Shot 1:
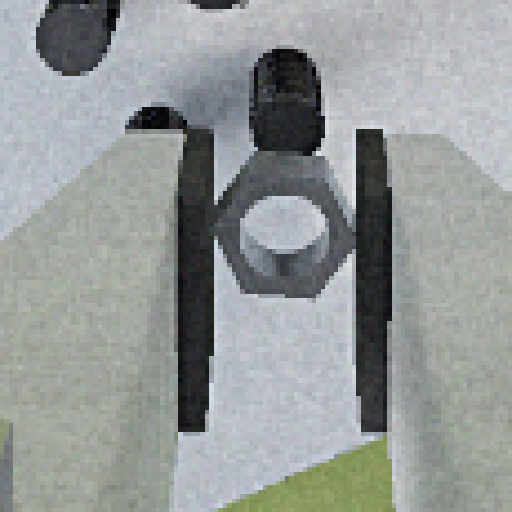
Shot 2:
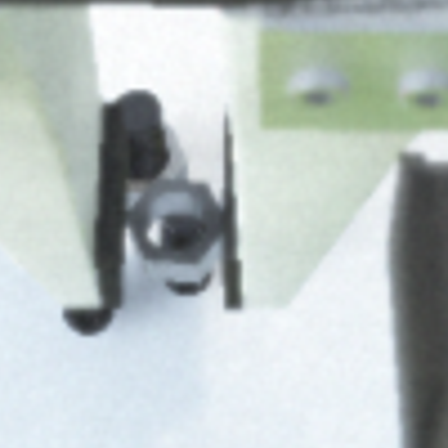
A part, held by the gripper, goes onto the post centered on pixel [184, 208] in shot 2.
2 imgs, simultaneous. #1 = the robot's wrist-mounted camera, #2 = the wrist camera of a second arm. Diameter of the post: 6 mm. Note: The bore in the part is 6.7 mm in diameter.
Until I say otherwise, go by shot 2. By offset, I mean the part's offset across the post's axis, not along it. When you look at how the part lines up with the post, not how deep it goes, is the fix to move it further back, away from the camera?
Yes

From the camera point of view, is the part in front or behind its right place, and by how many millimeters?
In front, 5.4 mm

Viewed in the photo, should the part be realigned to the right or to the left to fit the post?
Right

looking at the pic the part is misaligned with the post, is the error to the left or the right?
to the left

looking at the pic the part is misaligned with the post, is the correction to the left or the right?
to the right
